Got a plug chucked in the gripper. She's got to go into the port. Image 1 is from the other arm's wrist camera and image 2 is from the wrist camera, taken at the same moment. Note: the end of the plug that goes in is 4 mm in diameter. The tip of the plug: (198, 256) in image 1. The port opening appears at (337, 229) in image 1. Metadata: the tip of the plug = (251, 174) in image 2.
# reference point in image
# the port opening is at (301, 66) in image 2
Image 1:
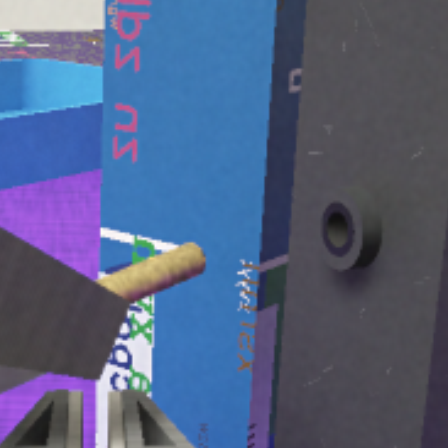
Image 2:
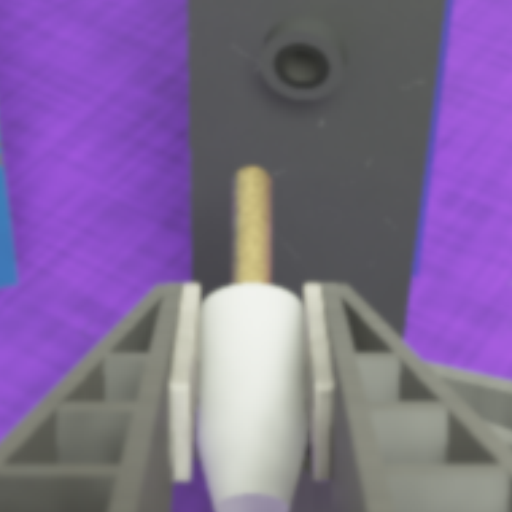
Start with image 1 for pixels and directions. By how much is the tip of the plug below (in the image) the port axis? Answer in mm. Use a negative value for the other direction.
1.3

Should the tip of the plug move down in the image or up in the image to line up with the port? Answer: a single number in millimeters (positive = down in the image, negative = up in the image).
-1.3

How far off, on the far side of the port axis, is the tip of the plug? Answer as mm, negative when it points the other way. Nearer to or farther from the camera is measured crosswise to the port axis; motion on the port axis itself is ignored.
3.6

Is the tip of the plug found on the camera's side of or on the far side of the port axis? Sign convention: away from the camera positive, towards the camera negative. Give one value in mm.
3.6

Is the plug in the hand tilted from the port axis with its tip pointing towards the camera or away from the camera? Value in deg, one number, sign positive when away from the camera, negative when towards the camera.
6

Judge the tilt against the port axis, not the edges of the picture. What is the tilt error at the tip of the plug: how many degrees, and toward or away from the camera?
6° away from the camera
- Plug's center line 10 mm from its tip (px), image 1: (129, 285)
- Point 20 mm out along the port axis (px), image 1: (191, 245)
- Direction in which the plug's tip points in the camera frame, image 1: [0.81, -0.36, 0.46]
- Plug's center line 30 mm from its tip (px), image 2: (251, 417)
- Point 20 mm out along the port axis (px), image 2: (275, 177)
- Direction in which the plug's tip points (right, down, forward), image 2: [0.00, -0.81, 0.59]
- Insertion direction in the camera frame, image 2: [0.16, -0.67, 0.72]
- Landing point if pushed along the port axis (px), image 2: (275, 80)
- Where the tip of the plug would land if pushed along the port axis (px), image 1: (321, 242)
